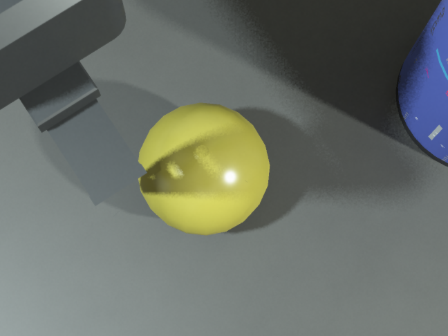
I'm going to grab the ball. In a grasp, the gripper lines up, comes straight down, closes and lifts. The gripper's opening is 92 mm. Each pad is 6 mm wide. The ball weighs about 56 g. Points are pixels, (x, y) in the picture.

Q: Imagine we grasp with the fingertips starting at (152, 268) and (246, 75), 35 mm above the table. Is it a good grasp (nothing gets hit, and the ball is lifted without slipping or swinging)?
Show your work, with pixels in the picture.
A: Way in: clear.
The fingers overlap it by 21 mm from their tips.
Width at the pads: 53 mm
Once gripped, the pads press on it about 10° from head-on.
Weight: about 56 g
Center of mass: (203, 169), 1 mm horizontally from the middle of where it's gripped
The pads can hold that.
Answer: Yes
